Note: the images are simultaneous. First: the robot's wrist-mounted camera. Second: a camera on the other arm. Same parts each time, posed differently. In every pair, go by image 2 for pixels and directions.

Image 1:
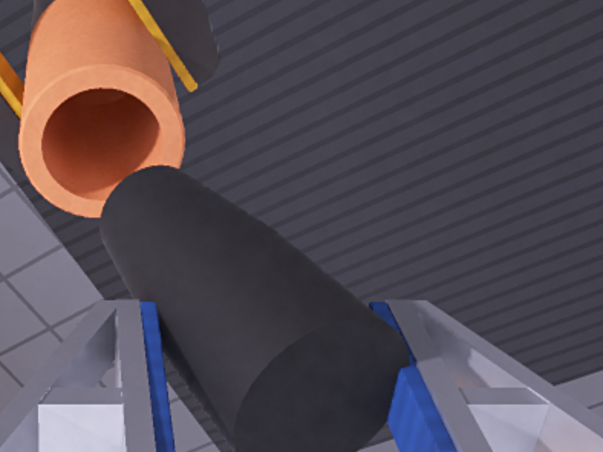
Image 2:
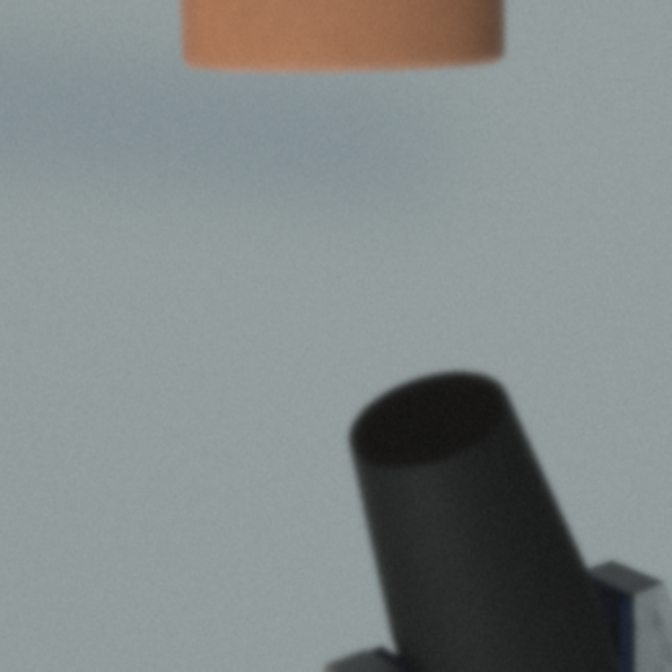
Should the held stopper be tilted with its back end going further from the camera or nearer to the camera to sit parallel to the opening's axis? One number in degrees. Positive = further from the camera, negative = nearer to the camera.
-14
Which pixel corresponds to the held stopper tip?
(427, 417)
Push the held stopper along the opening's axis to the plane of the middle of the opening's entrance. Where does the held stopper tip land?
(424, 61)
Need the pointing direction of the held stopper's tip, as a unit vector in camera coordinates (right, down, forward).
[-0.30, -0.89, -0.35]

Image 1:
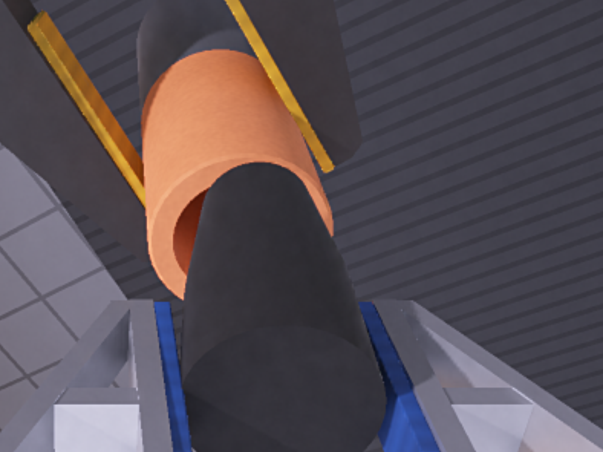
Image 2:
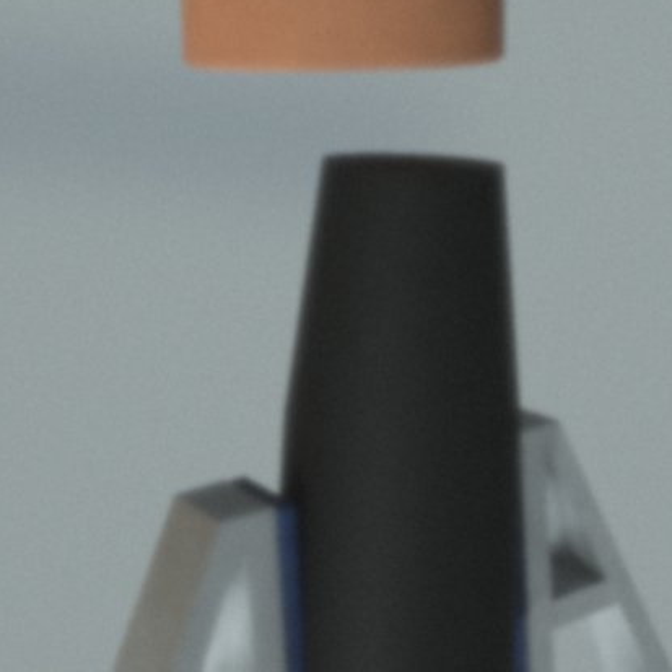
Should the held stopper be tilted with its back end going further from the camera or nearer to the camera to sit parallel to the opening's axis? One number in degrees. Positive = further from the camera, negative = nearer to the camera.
2
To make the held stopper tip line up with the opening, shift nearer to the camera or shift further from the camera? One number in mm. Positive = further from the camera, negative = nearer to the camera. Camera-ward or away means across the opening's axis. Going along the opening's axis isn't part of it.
5.5
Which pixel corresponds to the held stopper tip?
(412, 161)
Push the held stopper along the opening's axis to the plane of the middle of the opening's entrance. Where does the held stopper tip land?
(412, 65)
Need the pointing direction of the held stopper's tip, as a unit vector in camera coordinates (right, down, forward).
[0.04, -0.99, -0.10]

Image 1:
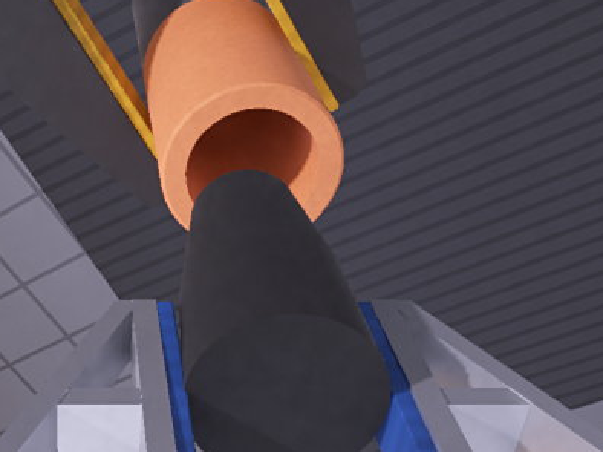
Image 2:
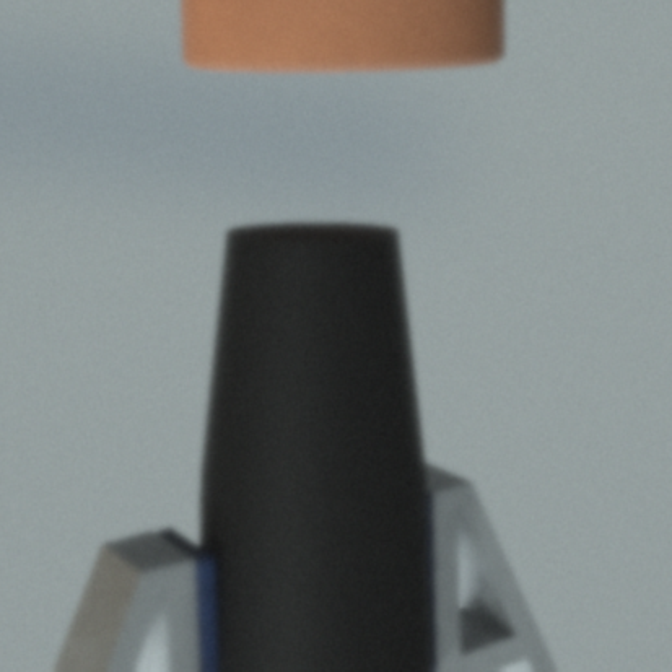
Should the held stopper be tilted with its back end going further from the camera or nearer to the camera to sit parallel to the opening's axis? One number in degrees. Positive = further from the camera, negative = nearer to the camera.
4
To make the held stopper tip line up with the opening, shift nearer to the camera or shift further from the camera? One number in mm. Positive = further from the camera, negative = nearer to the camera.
1.3
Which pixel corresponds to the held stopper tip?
(312, 230)
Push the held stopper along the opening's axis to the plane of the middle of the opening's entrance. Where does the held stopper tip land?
(309, 63)
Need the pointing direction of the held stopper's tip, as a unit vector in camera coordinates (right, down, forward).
[0.00, -1.00, -0.07]
